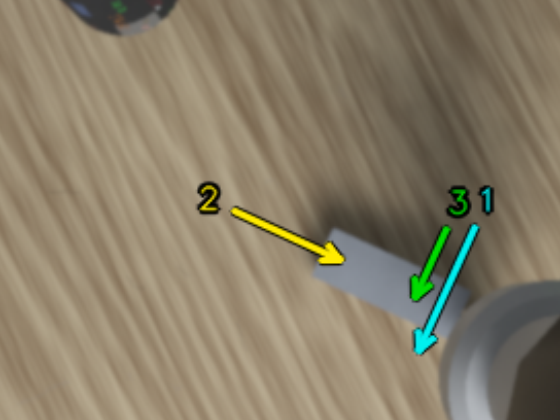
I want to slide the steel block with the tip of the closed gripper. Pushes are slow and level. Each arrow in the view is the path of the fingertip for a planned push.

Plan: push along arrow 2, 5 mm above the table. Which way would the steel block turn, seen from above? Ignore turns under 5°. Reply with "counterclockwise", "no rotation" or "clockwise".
no rotation

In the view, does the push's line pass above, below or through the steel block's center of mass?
Through it
